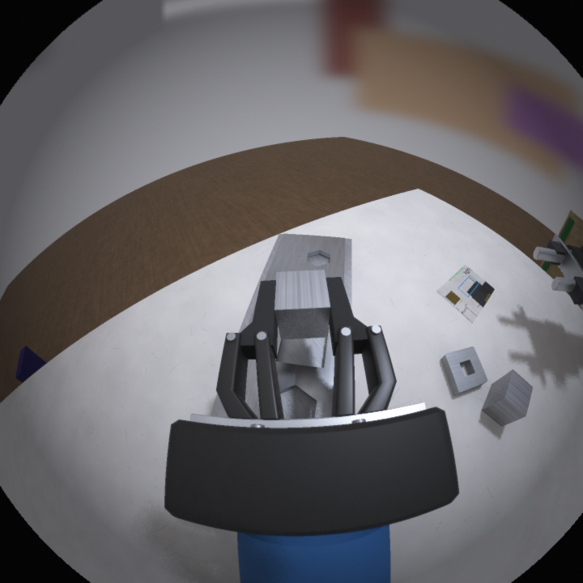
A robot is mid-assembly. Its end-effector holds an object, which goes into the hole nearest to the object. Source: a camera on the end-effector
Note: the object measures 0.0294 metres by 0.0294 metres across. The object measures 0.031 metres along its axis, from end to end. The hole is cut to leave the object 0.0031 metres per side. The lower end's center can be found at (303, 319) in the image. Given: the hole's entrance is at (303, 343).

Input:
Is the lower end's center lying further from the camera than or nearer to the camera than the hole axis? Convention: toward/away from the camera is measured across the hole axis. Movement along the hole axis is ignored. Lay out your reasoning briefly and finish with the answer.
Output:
Lower end at (303, 319), hole at (303, 343)
Gap along the axis ≈ 27.5 mm
Pushed straight in, it lands at (304, 340)
Its miss has a component of 3.5 px further from the camera
Scale that way ≈ 1.13 px/mm
Offset = 3.5 / 1.13 = 3.1 mm
=> Further
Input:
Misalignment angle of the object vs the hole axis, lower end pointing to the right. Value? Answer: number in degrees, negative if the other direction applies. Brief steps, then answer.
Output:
Lower end at (303, 319)
30 mm back along its center line: (301, 289)
If it were straight, that would be at (301, 289)
The difference has a component of 0.0 px to the right
At about 1.77 px/mm, that's 0.0 / 1.77 = 0.0 mm
Its back end leans asin(0.0 / 30) = 0° that way
=> 0
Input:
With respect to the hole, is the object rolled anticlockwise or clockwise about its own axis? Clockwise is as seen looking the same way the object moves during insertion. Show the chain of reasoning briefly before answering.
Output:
Across its lower end, its midline runs from (281, 320) to (324, 318)
Matched to the hole, that would run from (281, 317) to (324, 322)
So it's rolled about 11° anticlockwise
=> Anticlockwise
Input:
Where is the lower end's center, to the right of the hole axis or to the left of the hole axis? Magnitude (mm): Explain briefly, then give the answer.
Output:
Lower end at (303, 319), hole at (303, 343)
Gap along the axis ≈ 27.5 mm
Pushed straight in, it lands at (304, 340)
Its miss has a component of 0.9 px to the right
Scale that way ≈ 1.3 px/mm
Offset = 0.9 / 1.3 = 0.7 mm
=> Right, 0.7 mm
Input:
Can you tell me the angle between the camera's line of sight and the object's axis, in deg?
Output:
35°
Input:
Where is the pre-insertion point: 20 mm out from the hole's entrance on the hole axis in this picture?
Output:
(302, 329)
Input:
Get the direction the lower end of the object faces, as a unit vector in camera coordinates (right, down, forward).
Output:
[0.04, 0.66, 0.75]
